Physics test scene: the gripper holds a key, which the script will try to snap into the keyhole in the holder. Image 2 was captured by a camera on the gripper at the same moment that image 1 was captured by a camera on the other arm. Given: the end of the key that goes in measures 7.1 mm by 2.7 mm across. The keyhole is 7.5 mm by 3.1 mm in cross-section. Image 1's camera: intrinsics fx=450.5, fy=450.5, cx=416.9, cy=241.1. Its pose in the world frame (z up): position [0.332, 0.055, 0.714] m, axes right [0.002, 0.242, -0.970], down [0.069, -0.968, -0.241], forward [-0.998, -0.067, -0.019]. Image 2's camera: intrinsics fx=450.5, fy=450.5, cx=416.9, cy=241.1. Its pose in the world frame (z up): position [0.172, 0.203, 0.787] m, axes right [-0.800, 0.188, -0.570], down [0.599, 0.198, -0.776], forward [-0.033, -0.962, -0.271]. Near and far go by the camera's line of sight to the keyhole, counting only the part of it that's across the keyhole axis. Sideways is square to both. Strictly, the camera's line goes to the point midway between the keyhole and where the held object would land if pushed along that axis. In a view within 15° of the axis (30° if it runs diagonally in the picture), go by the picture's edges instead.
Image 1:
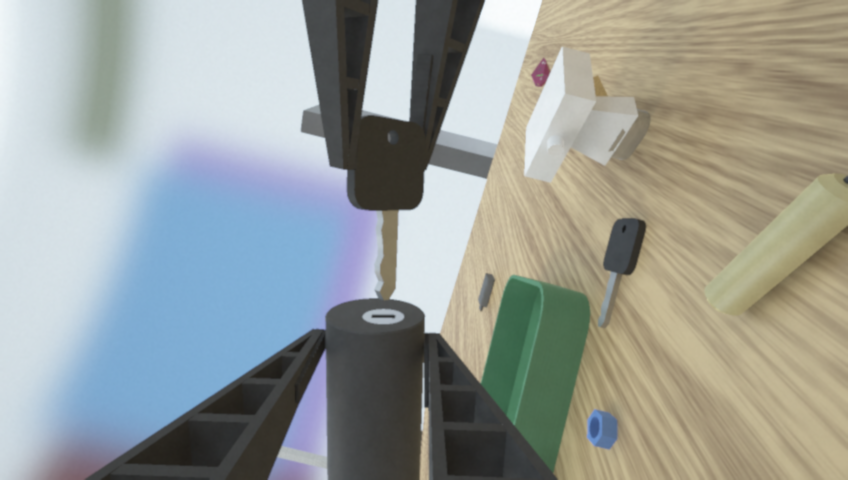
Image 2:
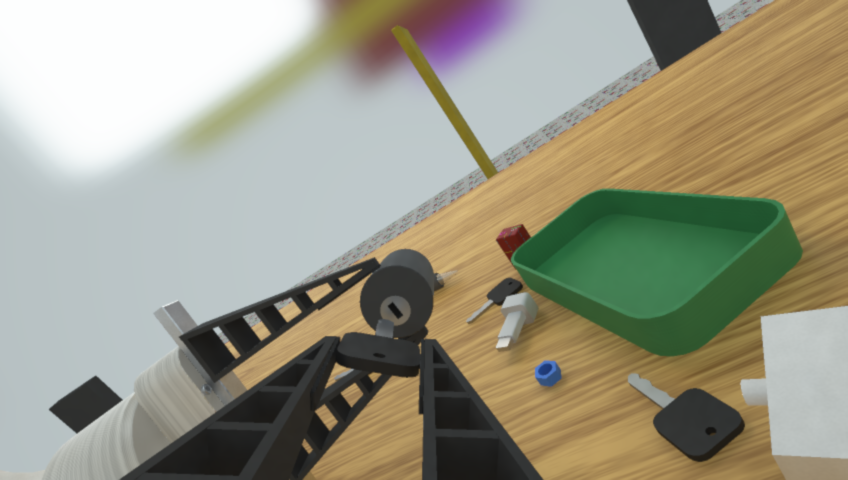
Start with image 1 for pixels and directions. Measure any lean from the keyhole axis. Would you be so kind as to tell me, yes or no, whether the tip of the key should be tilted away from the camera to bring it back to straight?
Yes

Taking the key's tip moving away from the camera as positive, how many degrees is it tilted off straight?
-4°

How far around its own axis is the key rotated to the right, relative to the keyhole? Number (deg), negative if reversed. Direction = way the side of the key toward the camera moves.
42

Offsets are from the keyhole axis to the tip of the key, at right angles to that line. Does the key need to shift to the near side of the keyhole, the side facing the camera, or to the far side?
far

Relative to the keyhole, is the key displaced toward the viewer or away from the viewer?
Toward the viewer

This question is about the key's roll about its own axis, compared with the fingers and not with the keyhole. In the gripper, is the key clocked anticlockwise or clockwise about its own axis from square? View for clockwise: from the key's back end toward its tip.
clockwise

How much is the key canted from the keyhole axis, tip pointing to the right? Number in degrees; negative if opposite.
-1

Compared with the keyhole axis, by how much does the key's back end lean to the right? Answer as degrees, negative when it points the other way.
1
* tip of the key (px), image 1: (383, 299)
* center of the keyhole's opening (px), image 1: (383, 316)
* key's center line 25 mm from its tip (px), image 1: (386, 216)
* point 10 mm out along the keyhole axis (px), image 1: (383, 286)
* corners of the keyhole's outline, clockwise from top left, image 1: (371, 314), (395, 314), (395, 318), (371, 318)
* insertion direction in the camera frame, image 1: [-0.03, 0.98, 0.20]
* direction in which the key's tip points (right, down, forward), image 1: [-0.04, 0.99, 0.12]
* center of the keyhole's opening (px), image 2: (395, 310)
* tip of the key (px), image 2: (385, 322)
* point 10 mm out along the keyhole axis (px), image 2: (393, 316)
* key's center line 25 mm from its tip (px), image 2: (382, 339)
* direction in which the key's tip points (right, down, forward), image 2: [-0.03, -0.07, 1.00]
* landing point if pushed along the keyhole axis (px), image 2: (387, 317)
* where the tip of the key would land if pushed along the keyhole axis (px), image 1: (383, 322)

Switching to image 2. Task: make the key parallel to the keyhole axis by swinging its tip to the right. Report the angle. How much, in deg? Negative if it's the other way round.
3

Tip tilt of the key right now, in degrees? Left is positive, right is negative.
+3°
